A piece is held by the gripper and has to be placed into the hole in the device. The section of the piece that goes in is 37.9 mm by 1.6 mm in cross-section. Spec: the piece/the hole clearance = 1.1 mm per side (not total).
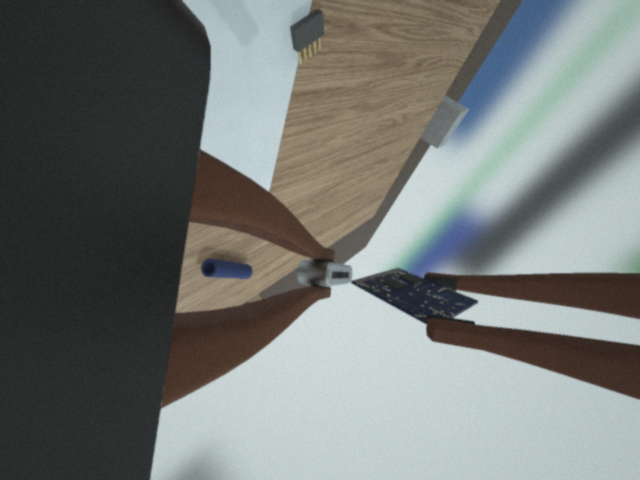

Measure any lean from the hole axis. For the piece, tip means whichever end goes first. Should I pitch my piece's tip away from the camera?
No.
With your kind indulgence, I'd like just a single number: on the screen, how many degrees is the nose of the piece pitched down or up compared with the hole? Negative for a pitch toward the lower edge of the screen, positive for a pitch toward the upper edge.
+16°
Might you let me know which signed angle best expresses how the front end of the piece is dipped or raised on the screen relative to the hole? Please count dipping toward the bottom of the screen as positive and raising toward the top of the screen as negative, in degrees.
-16°
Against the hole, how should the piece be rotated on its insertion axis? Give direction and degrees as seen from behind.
Clockwise 19°
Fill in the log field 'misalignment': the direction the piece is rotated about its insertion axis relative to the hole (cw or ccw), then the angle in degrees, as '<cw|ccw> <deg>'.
ccw 19
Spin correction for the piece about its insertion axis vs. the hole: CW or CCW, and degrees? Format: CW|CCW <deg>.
CW 19
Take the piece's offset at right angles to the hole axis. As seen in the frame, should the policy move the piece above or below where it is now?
Below
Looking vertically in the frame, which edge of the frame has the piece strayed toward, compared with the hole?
The top edge
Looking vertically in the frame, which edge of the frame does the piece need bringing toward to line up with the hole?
The bottom edge
